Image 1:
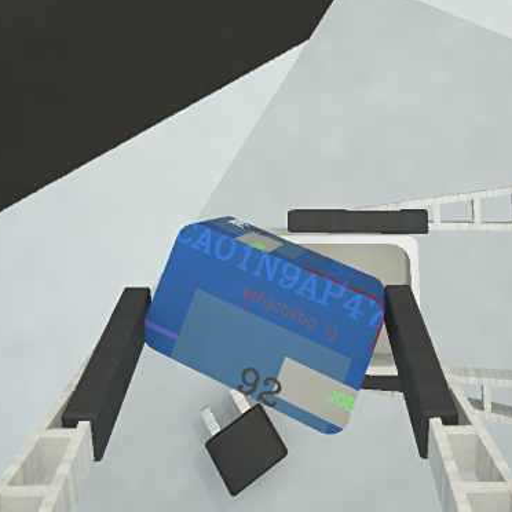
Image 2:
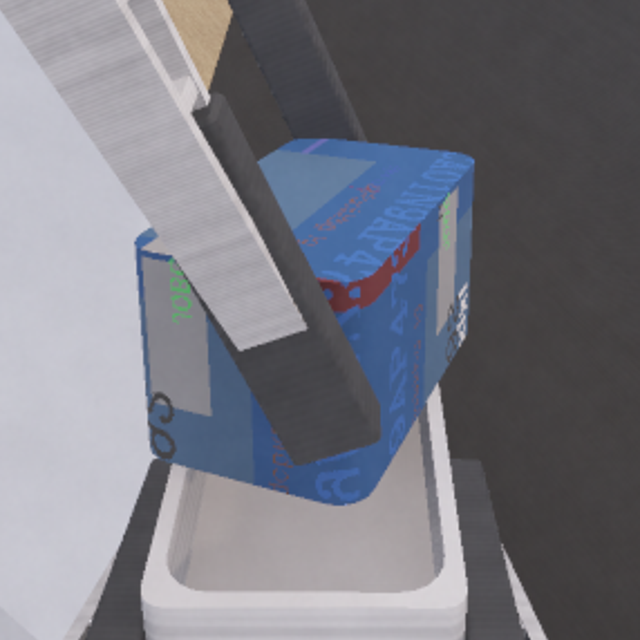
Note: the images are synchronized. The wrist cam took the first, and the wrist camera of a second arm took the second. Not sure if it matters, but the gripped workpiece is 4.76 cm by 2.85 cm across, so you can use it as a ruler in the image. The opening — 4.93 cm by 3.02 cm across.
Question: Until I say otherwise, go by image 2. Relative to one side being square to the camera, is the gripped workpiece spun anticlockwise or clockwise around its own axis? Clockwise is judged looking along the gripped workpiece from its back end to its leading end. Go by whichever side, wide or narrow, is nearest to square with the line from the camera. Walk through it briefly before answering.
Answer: Across its leading end, its midline runs from [232, 360] to [427, 401]
Square to the camera, that would run from [220, 381] to [431, 378]
So it's rolled about 24° clockwise
Final answer: Clockwise

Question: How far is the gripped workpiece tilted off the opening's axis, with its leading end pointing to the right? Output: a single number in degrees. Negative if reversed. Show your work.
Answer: Leading end at [325, 379]
20 mm back along its center line: [324, 242]
If it were straight, that would be at [323, 248]
The difference has a component of 0.9 px to the right
At about 7.83 px/mm, that's 0.9 / 7.83 = 0.1 mm
Its back end leans asin(0.1 / 20) = 0° that way
Final answer: 0

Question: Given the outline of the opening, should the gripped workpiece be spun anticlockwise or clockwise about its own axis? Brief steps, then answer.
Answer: Across its leading end, its midline runs from [232, 360] to [427, 401]
Matched to the opening, that would run from [220, 379] to [431, 380]
So it's rolled about 22° clockwise
Final answer: Anticlockwise

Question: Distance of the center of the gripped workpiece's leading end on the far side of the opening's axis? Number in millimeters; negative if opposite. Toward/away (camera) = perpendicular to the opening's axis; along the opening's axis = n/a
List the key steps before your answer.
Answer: Leading end at [325, 379], opening at [312, 435]
Gap along the axis ≈ 2.5 mm
Pushed straight in, it lands at [326, 395]
Its miss has a component of 39.6 px further from the camera
Scale that way ≈ 4.84 px/mm
Offset = 39.6 / 4.84 = 8.2 mm
Final answer: 8.2

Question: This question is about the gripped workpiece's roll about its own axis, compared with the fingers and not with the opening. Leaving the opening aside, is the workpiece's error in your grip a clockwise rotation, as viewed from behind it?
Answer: Yes

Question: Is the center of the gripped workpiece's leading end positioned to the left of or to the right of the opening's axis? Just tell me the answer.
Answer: Right

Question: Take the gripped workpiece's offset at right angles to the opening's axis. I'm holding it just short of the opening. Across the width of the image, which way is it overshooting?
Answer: To the right.

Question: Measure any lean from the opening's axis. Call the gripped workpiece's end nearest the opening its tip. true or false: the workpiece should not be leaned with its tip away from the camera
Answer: false

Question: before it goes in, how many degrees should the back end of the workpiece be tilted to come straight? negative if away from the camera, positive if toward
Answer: +5°
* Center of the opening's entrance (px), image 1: [315, 303]
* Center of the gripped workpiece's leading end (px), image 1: [282, 299]
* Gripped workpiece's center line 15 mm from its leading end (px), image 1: [269, 312]
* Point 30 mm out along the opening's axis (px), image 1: [309, 334]
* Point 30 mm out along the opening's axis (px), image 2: [307, 225]
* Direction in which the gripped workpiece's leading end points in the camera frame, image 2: [0.01, 0.96, 0.30]
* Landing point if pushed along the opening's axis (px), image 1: [283, 297]
